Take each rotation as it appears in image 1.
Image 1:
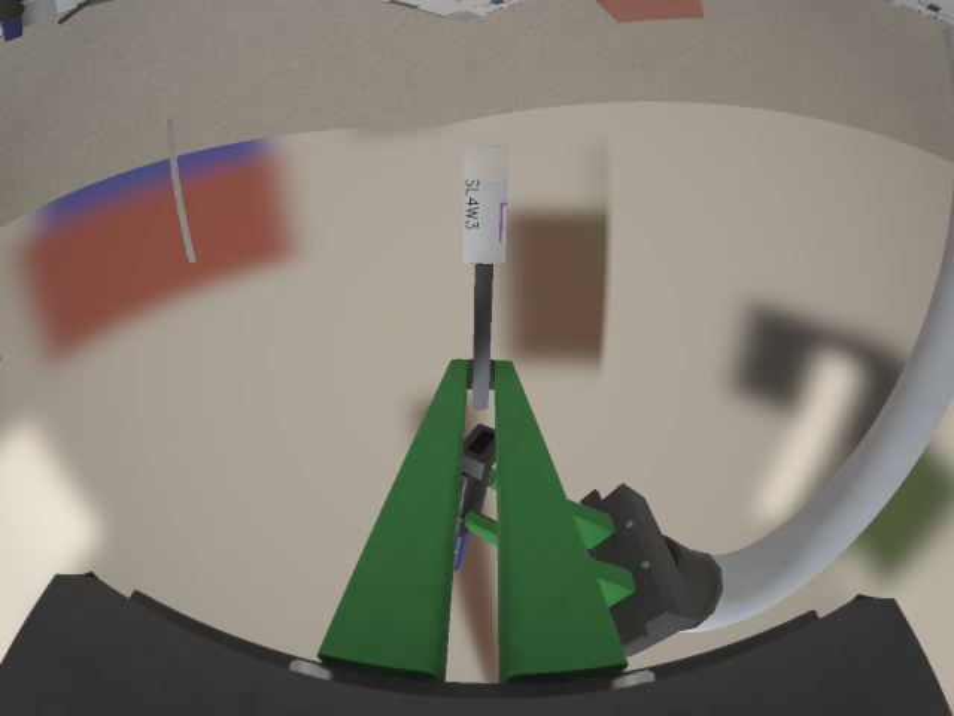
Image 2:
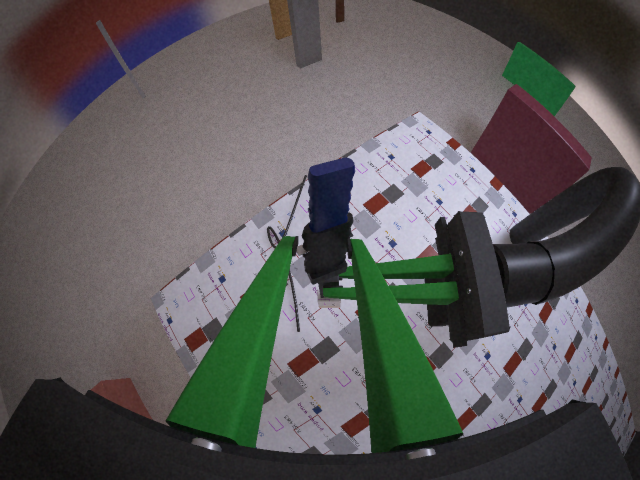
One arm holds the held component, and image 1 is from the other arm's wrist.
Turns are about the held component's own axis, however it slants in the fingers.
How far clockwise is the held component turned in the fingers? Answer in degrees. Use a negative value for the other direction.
26
